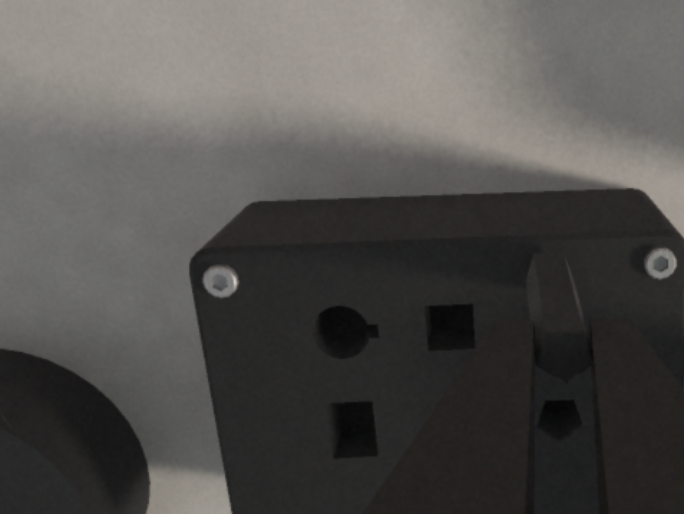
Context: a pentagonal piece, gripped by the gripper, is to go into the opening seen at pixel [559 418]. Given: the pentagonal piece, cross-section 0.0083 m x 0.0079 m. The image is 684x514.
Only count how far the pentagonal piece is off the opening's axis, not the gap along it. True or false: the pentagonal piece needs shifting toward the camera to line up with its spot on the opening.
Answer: False
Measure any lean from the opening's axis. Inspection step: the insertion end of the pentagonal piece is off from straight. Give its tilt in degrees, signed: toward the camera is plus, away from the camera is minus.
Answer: 2°
